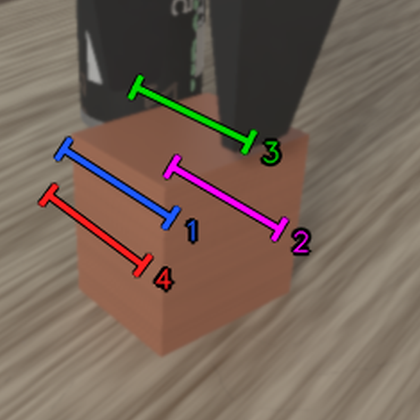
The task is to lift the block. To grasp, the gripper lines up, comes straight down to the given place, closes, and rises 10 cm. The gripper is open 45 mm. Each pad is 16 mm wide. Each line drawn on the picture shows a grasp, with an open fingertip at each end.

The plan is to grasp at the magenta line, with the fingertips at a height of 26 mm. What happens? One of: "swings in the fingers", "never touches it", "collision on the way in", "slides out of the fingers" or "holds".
holds
